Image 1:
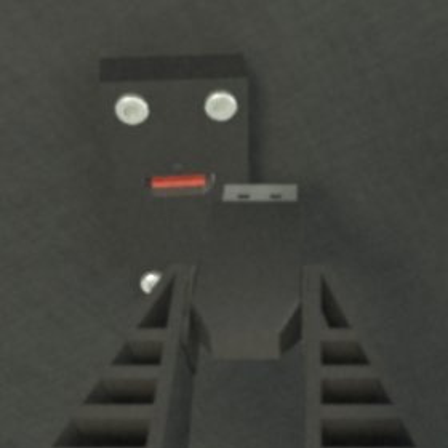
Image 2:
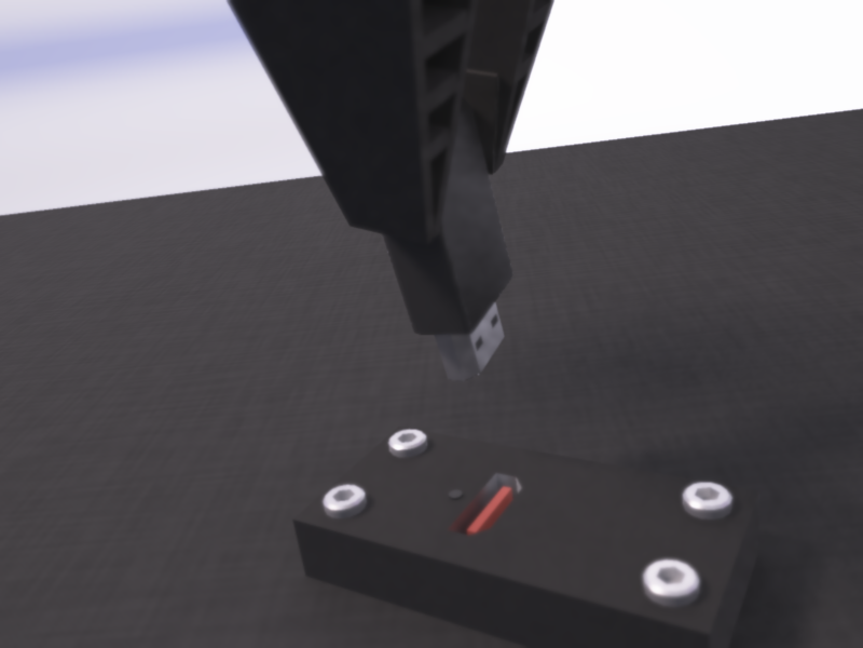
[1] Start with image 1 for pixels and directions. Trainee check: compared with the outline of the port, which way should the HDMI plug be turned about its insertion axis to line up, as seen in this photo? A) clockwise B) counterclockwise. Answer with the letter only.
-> A
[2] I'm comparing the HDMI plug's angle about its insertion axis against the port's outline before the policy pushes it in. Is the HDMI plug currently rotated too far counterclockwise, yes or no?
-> Yes.
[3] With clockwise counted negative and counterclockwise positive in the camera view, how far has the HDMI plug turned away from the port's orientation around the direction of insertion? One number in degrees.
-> +3°
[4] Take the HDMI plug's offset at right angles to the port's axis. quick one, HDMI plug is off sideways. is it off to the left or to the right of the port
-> to the right
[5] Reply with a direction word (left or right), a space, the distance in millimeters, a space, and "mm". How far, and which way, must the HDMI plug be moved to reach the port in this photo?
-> left 16.5 mm
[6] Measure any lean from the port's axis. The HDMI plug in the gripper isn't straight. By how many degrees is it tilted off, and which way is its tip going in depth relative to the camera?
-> 4°, tip away from the camera
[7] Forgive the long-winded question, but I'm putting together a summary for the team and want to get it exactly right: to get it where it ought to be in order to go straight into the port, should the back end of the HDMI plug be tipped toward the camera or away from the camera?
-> Away
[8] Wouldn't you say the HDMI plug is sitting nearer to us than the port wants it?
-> Yes
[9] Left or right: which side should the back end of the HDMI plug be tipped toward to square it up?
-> Right
